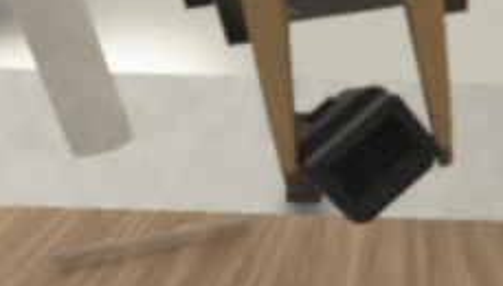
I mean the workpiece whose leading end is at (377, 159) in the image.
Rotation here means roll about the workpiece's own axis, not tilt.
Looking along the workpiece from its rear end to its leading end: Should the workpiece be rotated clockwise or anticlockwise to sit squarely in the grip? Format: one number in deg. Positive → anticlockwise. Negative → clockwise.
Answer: 31

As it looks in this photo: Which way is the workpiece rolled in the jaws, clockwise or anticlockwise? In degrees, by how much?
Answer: 31° anticlockwise

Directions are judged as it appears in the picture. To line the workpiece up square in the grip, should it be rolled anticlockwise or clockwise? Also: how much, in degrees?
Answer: 31° clockwise
